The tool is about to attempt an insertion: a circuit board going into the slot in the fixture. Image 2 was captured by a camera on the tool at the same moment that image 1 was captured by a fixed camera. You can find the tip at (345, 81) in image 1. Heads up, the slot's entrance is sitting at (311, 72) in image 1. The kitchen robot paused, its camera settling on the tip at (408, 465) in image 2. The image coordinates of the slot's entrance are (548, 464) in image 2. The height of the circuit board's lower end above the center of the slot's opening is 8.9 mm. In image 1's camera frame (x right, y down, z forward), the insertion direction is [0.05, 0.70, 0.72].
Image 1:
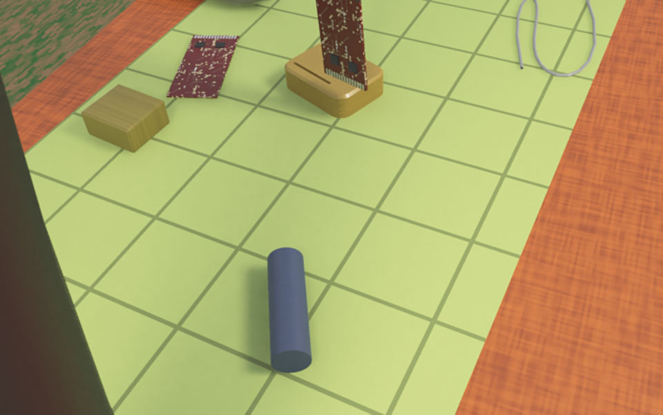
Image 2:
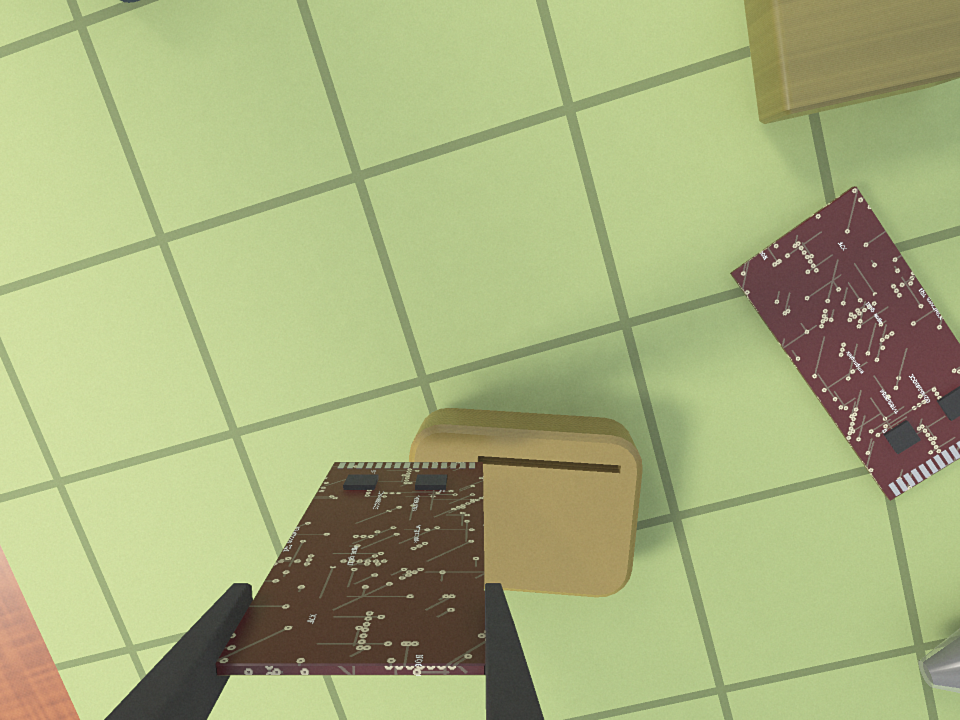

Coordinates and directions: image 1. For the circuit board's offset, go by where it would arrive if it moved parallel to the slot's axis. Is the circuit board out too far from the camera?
No
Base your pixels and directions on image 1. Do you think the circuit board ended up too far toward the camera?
Yes
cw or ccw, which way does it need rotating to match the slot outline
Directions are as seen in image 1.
cw
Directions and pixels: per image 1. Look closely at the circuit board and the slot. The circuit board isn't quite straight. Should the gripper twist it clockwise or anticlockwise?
clockwise
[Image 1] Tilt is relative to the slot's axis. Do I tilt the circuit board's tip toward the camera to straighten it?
No.
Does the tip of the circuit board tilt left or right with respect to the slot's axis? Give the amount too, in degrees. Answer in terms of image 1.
2° right
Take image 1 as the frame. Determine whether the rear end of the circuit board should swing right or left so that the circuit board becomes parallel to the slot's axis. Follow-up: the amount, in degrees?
2° right
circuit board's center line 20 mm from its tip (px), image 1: (342, 50)
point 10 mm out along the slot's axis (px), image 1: (310, 58)
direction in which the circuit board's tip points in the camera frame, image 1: [0.10, 0.73, 0.68]
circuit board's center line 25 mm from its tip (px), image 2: (395, 513)
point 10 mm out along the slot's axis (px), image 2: (550, 480)
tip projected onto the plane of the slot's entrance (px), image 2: (415, 451)
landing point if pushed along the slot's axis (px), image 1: (346, 94)
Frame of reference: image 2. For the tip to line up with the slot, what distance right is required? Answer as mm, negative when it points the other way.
30.7
